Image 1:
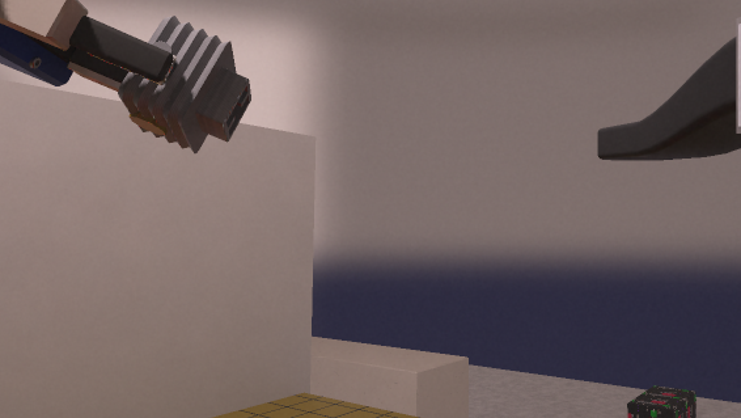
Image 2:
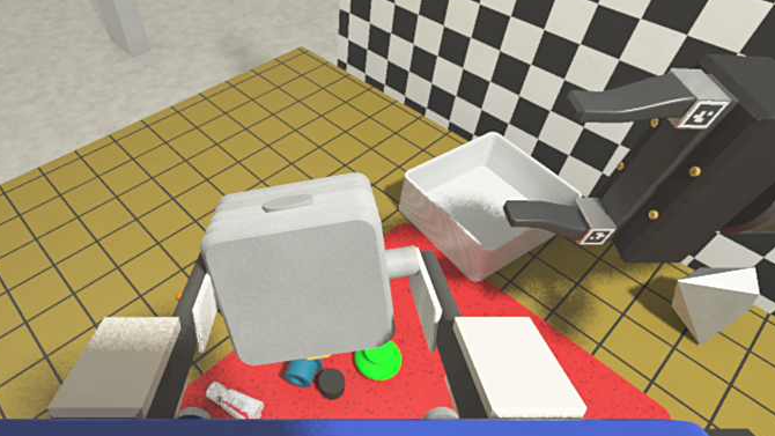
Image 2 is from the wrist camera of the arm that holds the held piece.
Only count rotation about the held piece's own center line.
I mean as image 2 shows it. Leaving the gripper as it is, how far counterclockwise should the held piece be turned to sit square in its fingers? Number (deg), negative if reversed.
-10

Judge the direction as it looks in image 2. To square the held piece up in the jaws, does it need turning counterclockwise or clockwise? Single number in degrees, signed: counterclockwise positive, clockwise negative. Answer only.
-10

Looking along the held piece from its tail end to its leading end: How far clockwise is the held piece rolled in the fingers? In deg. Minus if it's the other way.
-10

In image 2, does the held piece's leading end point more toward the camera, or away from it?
Away

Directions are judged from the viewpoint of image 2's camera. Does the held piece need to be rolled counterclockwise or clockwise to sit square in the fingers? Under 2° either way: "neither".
Clockwise
